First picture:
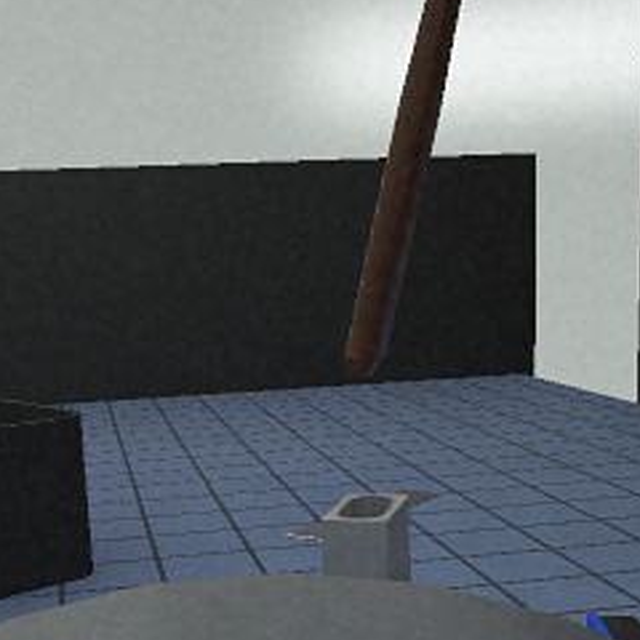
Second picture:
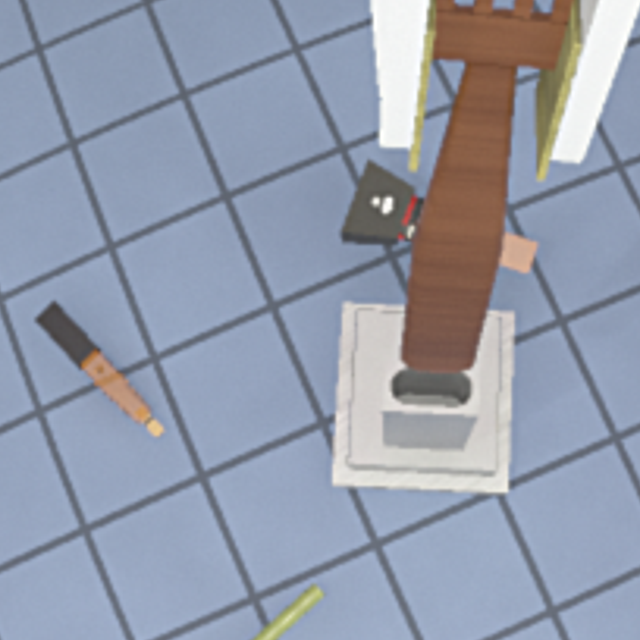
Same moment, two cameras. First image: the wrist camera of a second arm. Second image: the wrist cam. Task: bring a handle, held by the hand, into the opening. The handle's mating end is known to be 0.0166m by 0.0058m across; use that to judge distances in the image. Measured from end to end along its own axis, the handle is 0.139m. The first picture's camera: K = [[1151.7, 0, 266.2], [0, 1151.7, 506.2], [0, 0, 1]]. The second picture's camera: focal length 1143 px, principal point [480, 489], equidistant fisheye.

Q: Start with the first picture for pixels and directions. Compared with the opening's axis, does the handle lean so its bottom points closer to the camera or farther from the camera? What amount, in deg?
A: 5° farther

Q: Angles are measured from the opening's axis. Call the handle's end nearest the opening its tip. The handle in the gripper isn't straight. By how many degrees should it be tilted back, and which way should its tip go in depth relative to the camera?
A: 5°, tip toward the camera

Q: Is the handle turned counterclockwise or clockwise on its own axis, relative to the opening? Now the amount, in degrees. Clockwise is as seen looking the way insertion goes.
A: 0°

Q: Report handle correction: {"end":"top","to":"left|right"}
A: {"end":"top","to":"left"}

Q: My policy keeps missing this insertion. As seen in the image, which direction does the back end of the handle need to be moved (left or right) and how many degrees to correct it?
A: Left, 14 degrees

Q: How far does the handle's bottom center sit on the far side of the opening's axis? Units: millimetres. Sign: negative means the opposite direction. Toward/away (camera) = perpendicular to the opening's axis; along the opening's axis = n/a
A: 0

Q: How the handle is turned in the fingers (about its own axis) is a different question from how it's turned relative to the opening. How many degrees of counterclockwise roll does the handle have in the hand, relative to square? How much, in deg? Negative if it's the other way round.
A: 0

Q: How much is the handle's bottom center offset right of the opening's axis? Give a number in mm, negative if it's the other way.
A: 0

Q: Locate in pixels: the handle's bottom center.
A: [361, 374]

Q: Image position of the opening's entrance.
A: [366, 506]

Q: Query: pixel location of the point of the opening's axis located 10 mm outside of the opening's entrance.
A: [365, 457]

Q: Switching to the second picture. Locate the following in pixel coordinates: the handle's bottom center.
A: [436, 365]

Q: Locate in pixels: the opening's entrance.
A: [431, 387]

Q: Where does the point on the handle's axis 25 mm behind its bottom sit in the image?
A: [446, 310]

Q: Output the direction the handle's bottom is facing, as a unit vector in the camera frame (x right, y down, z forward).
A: [-0.11, 0.35, 0.93]

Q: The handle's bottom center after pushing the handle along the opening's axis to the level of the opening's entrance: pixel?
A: [432, 388]

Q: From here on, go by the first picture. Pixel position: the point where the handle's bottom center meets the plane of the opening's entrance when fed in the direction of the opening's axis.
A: [364, 507]
